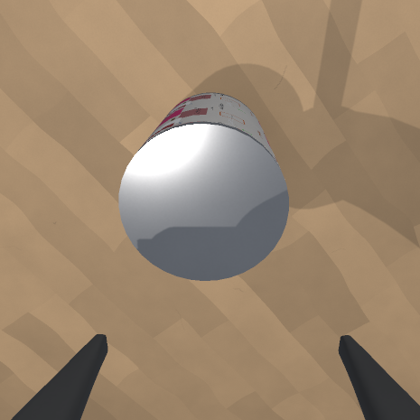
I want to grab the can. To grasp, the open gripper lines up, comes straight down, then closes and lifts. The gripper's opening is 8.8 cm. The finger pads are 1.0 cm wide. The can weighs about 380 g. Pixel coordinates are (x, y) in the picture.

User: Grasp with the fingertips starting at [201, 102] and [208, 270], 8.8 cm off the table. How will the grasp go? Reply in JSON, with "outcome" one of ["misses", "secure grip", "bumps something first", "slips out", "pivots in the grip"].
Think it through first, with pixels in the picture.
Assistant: Way in: clear.
The fingers overlap it by 2.2 cm from their tips.
Width at the pads: 7.3 cm
Once gripped, the pads press on it head-on.
Weight: about 380 g
Center of mass: [208, 170], 0.0 cm horizontally from the middle of where it's gripped
The pads can hold that.
Answer: {"outcome": "secure grip"}
